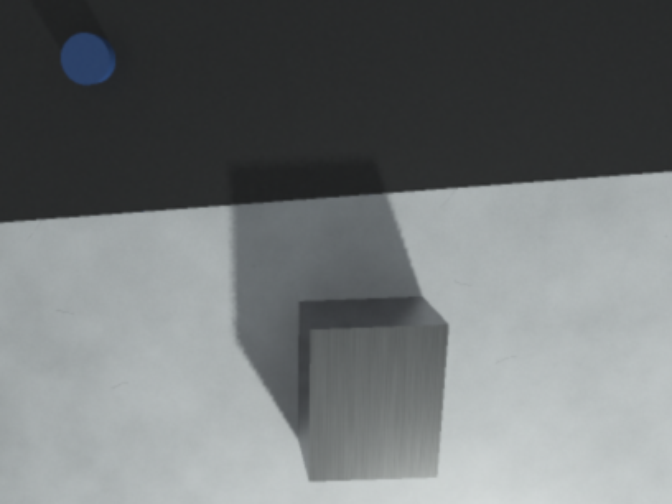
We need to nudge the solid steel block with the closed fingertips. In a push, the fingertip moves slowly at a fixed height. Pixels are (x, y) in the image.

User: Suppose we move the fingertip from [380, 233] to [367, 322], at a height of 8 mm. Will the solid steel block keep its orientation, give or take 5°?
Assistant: Yes
